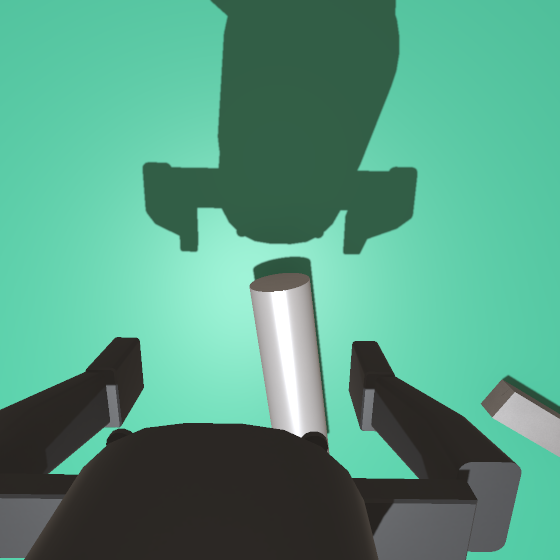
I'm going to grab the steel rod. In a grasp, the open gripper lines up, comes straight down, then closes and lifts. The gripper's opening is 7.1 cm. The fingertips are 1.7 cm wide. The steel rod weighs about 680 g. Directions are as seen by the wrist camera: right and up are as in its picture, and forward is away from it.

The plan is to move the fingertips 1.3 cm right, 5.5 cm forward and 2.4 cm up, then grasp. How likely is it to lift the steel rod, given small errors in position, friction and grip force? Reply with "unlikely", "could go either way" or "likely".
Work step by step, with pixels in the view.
Open fingertips: (208, 290) and (357, 293)
Their height above the table: 3.4 cm
Way in: clear.
Between the pads: nothing. They close 0.3 cm short of it.
Answer: unlikely

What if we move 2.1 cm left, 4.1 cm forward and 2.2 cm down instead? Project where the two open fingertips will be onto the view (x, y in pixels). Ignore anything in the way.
(126, 394) and (286, 397)

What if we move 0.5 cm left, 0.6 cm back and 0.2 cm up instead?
(120, 362) and (338, 365)

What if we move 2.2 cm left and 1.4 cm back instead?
(55, 373) and (286, 376)

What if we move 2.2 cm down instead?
(142, 429) and (350, 432)

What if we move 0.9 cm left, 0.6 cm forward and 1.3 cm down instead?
(121, 398) and (321, 400)

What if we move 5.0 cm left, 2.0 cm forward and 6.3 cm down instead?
(31, 515) and (213, 517)

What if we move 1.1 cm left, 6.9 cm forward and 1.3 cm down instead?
(167, 361) and (305, 363)

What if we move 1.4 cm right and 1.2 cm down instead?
(184, 399) and (392, 402)
